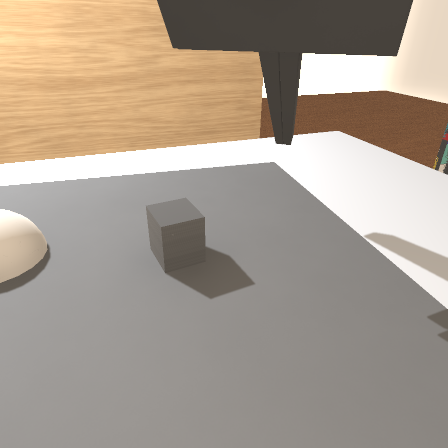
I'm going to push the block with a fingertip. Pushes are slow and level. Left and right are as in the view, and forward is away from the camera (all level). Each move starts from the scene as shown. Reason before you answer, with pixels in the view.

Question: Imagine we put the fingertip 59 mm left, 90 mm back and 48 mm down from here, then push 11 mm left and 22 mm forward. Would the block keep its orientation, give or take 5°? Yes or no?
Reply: Center of mass: (175, 233)
Path: (197, 267) to (181, 246)
The line of the push goes through the center of mass.
That leaves almost no lever to turn it.
Answer: Yes

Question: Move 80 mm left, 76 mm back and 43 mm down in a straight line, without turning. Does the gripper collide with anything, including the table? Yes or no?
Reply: Path of the gripper's tip: (284, 139) to (163, 245)
Height above the table: 60 mm to 17 mm
After 81 mm, a finger hits the block at (194, 208).
Answer: Yes
